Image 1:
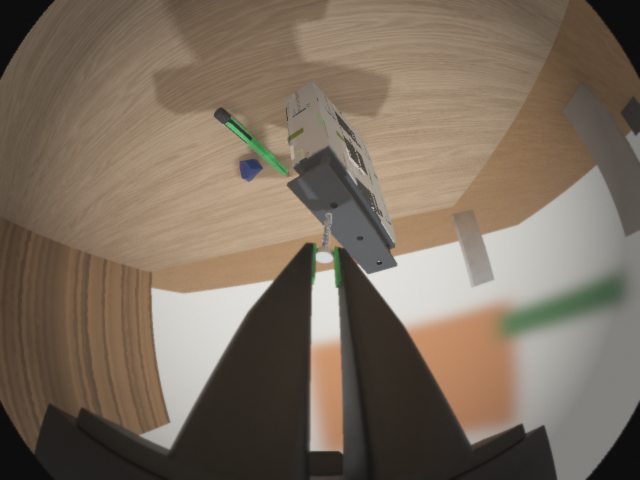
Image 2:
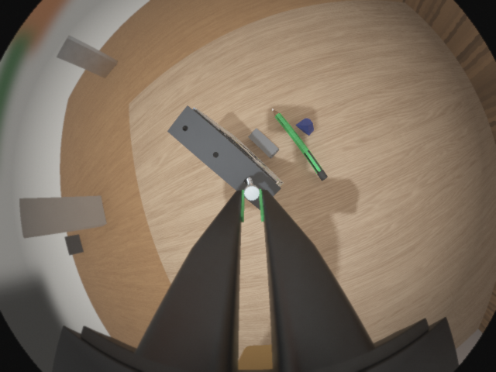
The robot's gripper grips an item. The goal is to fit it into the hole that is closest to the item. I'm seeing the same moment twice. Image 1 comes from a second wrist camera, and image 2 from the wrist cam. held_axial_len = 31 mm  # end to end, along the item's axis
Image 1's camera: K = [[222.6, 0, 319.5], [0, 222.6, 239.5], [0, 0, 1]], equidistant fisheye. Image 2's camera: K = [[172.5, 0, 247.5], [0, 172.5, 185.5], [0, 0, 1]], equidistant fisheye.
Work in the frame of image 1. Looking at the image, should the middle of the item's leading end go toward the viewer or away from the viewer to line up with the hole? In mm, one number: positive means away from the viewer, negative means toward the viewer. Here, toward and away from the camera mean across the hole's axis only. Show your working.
Image 1: tip at (328,215), hole at (333,205)
Image 2: tip at (249,179), hole at (246,181)
Let g be the gap along the axis, d the offset away from image 1's camera, and s the offset to the right in image 1
s ≈ -2.4 mm
In image 1 it looks 5.9 mm out along the axis: 0.65 g + 0.76 d + 0.01 s = 5.9
In image 2 it looks -1.1 mm out along the axis: 0.29 g - 0.96 d + 0.04 s = -1.1
Solving: g = 5.8 mm, d = 2.8 mm
Answer: -2.8

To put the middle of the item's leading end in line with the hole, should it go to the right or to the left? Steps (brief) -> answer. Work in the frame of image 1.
Tip at (328,215), hole at (333,205)
Gap along the axis ≈ 5.8 mm
Pushed straight in, it lands at (329,208)
Its miss has a component of 4.0 px to the left
Scale that way ≈ 1.66 px/mm
Offset = 4.0 / 1.66 = 2.4 mm
Answer: Right

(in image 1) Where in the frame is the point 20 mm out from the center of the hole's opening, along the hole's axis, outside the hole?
(331,229)

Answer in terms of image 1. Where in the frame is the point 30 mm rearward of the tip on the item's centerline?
(324,255)

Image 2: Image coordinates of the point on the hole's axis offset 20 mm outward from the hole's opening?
(247,189)

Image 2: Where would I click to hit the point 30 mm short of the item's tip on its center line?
(251,192)

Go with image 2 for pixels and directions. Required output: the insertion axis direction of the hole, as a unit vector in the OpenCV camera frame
[-0.05, -0.31, 0.95]

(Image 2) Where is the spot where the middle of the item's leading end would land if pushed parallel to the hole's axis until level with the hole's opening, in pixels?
(248,177)
